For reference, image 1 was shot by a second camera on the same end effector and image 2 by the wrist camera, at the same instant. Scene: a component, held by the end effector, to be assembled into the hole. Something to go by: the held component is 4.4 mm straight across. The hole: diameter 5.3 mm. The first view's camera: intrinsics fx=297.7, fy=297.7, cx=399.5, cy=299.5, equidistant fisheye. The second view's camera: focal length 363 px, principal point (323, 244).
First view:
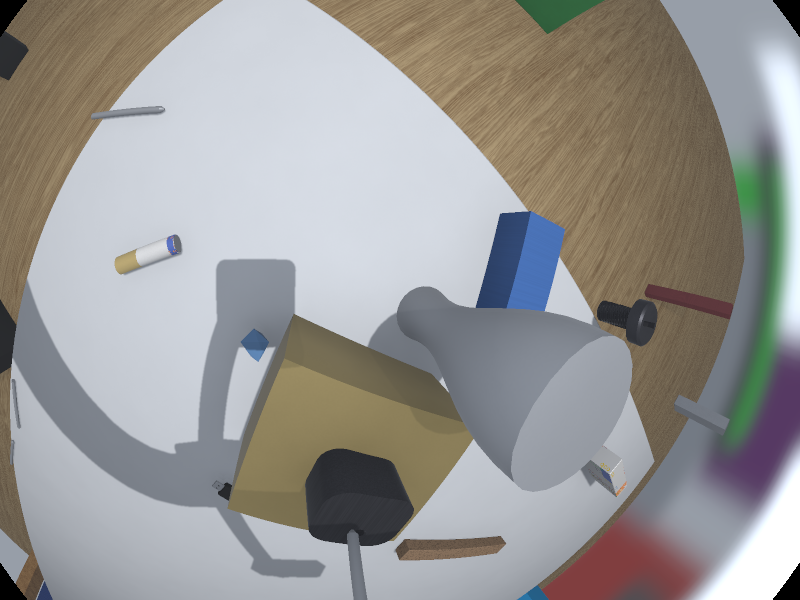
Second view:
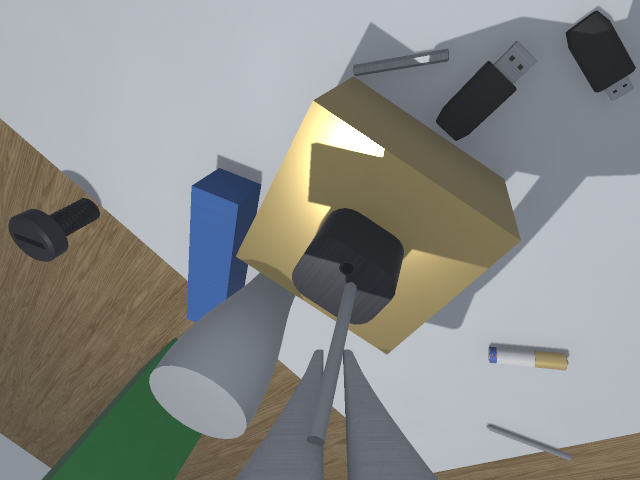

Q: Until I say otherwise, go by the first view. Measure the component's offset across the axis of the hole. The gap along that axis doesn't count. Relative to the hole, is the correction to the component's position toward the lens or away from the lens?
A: Away from the lens

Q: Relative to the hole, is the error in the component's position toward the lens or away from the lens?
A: Toward the lens

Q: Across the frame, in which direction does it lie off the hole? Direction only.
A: left

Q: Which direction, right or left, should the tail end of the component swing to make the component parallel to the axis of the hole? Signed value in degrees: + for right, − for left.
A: 6

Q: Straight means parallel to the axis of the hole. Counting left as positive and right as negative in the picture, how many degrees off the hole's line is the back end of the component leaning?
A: 6°

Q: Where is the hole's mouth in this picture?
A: (358, 533)

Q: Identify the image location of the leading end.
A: (352, 529)

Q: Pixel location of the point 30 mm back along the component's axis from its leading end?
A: (360, 596)

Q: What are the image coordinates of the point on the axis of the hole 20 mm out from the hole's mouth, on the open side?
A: (369, 574)

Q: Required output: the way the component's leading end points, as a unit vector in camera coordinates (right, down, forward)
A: [-0.19, -0.21, 0.96]

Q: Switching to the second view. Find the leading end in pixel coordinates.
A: (351, 282)

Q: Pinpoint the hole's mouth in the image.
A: (347, 269)

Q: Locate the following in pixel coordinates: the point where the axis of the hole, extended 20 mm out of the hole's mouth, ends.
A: (332, 303)

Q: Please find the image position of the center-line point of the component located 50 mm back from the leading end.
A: (325, 396)

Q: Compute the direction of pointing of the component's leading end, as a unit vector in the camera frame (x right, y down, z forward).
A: [0.20, -0.52, 0.83]

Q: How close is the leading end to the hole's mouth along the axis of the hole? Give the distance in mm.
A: 1.1 mm

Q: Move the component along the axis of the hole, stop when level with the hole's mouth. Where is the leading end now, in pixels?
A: (352, 281)

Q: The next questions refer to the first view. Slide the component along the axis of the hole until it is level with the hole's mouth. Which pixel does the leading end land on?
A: (351, 527)
